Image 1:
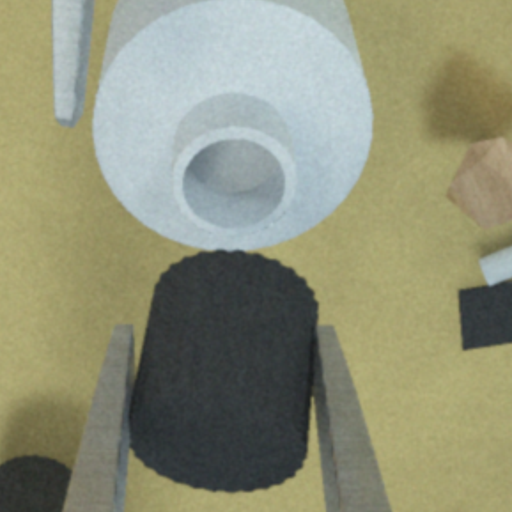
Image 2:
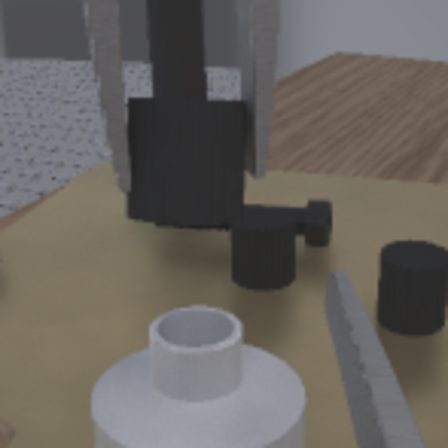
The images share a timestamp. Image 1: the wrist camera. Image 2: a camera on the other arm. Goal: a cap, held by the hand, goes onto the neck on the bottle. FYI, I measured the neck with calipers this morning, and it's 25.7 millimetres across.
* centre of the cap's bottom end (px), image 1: [235, 306]
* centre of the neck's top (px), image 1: [233, 185]
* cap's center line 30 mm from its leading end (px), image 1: [216, 439]
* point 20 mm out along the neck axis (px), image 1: [235, 238]
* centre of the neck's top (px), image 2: [195, 327]
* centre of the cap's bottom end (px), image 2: [184, 217]
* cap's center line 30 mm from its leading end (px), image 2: [187, 105]
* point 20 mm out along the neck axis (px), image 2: [193, 260]
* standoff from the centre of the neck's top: 28 mm
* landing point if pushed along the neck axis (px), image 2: [188, 311]
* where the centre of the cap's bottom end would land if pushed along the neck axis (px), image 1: [232, 225]
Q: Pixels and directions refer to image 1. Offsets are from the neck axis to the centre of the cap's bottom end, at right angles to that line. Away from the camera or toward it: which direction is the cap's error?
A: Away from the camera.
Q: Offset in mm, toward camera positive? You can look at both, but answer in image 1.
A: -10 mm
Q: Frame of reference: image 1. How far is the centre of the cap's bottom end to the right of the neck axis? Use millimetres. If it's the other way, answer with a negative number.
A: 0
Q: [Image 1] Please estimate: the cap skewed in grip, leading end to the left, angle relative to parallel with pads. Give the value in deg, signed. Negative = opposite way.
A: -7
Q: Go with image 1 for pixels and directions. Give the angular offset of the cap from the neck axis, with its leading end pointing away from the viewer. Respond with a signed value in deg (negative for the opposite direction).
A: -13
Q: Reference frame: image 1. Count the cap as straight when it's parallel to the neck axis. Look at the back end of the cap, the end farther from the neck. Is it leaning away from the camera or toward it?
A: Away
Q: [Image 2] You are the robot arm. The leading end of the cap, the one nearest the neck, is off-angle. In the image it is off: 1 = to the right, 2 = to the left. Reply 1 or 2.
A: 2
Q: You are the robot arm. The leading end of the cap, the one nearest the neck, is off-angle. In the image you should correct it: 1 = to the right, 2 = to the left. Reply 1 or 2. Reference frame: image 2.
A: 1
